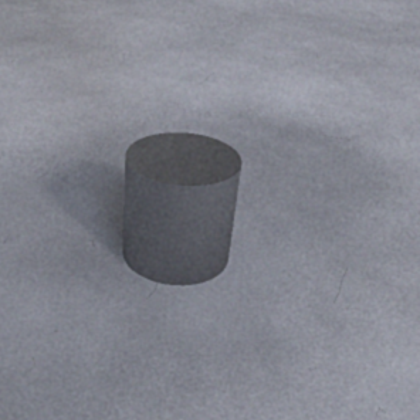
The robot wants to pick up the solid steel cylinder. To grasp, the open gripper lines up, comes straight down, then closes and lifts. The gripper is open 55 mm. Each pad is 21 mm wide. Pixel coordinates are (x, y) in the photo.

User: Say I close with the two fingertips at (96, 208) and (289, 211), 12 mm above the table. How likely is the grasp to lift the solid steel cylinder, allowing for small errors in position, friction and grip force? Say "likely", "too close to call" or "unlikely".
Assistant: likely
